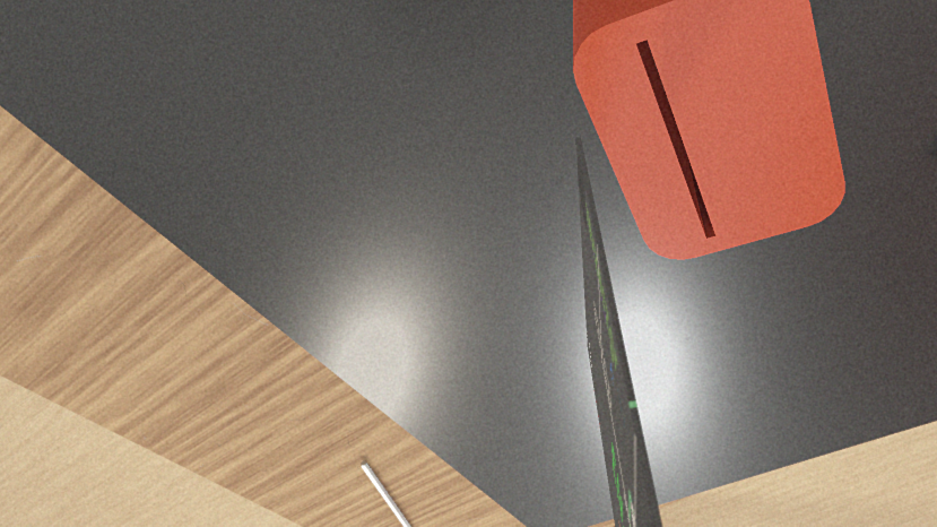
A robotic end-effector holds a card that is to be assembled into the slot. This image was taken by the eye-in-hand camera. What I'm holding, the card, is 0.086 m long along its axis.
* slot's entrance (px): [679, 149]
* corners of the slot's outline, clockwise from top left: [635, 43], [647, 39], [715, 235], [706, 238]
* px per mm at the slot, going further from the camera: 3.7
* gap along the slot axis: 25.8 mm
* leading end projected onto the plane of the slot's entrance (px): [582, 177]

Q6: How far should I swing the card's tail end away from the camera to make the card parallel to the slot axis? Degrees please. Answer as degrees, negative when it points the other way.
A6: 1

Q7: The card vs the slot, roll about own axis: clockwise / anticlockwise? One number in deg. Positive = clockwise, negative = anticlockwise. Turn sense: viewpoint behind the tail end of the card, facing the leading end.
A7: 18

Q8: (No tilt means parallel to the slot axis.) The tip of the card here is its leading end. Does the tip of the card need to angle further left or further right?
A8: Further right

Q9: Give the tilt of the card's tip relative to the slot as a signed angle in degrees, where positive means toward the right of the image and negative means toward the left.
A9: -6°

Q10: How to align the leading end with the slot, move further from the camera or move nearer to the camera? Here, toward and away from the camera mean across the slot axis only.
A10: nearer

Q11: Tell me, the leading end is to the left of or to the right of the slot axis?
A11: left

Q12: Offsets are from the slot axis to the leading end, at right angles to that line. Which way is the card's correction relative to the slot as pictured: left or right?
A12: Right
